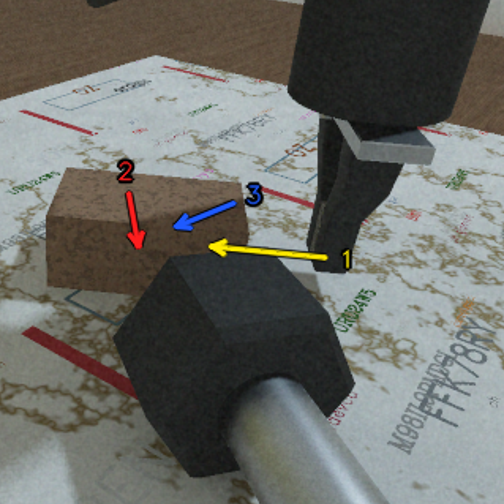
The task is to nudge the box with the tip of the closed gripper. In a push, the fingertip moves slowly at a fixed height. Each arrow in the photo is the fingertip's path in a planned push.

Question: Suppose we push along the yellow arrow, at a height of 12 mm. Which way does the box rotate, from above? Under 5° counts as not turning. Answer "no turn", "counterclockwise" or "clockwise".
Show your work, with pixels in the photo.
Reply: The push goes from (324, 257) to (211, 246).
In the photo, it goes mostly left.
The center of mass is at (147, 232). Projected to the push's height, it's at (146, 240).
The push's line passes through the center of mass.
Pushing left, through the center of mass, slides it with almost no turn.
Answer: no turn
